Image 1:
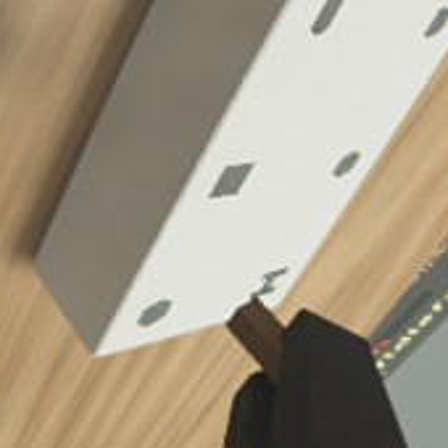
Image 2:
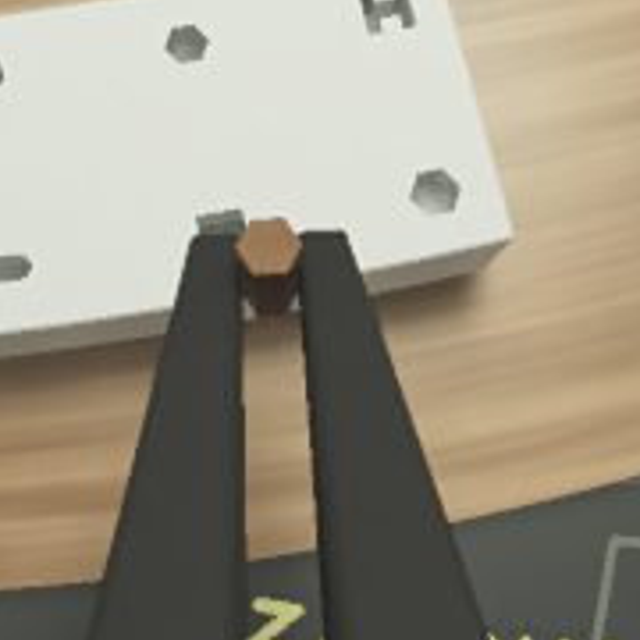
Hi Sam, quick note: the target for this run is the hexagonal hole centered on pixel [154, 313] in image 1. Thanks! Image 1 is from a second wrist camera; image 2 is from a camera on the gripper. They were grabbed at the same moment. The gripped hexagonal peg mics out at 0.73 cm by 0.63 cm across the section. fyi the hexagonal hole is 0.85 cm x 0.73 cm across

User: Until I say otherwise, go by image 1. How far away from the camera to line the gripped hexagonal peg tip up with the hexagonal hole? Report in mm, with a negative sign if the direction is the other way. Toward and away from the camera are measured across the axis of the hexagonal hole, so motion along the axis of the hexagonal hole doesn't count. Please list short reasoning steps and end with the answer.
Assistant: Image 1: tip at (243, 313), hexagonal hole at (154, 313)
Image 2: tip at (270, 294), hexagonal hole at (435, 192)
Let g be the gap along the axis, d the offset away from image 1's camera, and s the offset to the right in image 1
s ≈ 11.4 mm
In image 1 it looks 7.8 mm out along the axis: 0.91 g + 0.42 d - 0.02 s = 7.8
In image 2 it looks -22.5 mm out along the axis: 0.3 g + 0.95 d = -22.5
Solving: g = 23.1 mm, d = -31.0 mm
Answer: 31.0
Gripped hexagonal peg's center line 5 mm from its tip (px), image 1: (265, 337)
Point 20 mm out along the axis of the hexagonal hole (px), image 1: (216, 394)
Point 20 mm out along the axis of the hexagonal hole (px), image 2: (457, 155)
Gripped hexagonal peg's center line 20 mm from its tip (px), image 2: (269, 264)
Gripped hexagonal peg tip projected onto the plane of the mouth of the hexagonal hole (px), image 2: (266, 320)
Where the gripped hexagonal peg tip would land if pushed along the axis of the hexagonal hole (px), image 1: (157, 207)
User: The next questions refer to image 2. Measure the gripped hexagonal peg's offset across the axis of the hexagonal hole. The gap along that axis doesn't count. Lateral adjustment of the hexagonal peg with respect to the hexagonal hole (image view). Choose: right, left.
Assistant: Right
